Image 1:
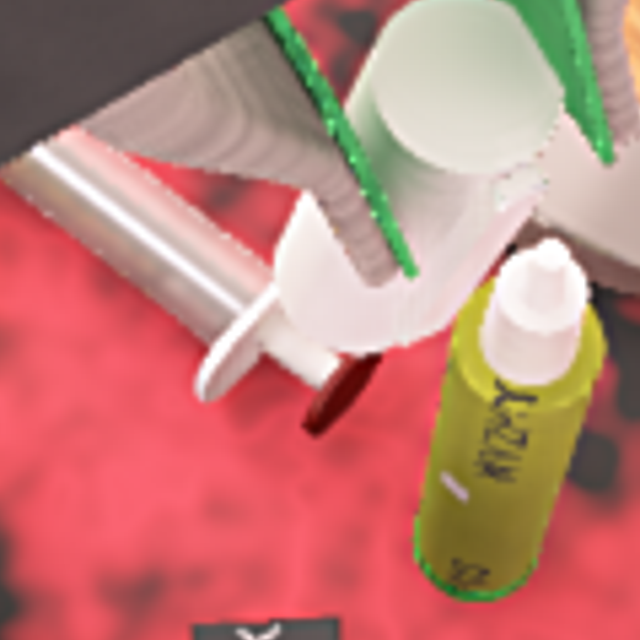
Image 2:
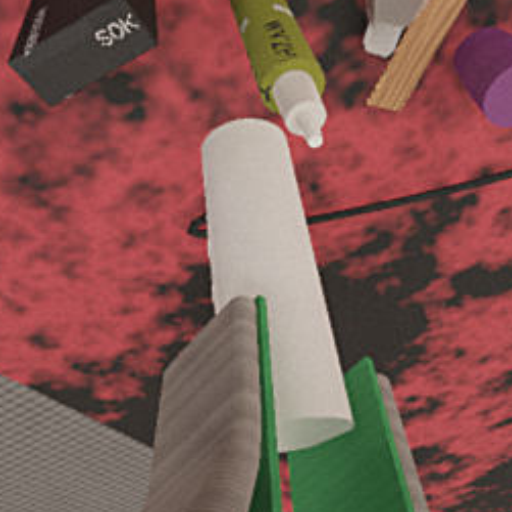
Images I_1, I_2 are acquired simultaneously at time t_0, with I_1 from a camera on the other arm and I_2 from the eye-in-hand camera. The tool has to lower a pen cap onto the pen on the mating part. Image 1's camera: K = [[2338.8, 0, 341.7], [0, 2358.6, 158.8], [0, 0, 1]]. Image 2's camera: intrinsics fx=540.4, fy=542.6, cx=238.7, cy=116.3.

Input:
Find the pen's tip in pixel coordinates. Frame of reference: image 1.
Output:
[551, 254]
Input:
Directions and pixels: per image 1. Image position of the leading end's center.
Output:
[353, 277]
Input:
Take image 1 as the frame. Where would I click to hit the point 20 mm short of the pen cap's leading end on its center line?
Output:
[396, 203]
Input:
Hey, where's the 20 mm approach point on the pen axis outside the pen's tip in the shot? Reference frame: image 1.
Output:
[575, 165]
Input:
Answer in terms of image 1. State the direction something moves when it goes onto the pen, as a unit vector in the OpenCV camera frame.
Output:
[-0.04, 0.47, 0.88]
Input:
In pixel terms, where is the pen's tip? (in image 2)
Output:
[315, 141]
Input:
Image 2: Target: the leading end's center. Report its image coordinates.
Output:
[243, 147]
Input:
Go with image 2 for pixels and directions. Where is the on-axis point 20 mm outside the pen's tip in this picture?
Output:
[341, 203]
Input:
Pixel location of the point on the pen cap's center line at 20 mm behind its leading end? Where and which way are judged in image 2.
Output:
[259, 244]
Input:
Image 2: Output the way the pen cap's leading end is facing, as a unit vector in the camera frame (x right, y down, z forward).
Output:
[-0.12, -0.72, 0.68]
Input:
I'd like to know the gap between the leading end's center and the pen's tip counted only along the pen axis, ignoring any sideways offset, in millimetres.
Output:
17.7
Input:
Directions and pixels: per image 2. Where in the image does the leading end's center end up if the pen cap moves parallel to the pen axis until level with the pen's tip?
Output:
[230, 93]
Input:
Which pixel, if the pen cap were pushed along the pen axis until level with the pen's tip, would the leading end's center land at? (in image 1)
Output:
[345, 351]
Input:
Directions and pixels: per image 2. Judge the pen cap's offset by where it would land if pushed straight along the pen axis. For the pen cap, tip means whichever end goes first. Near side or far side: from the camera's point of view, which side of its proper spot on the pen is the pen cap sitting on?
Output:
Near side
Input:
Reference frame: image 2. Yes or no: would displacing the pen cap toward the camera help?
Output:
No
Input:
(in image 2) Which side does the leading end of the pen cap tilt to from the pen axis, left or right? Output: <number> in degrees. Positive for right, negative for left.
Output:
5
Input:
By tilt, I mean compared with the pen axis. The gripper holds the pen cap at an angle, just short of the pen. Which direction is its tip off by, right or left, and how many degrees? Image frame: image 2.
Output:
Right, 5 degrees
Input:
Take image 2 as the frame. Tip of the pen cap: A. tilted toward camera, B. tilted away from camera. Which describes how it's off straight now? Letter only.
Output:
A
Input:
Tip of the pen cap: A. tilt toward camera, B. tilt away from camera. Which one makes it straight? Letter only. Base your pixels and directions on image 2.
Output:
B
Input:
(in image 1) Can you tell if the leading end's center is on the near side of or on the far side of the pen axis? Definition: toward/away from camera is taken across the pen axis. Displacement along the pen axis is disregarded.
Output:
Near side
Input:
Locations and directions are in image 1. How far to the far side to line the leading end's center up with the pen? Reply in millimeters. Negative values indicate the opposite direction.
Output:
15.4
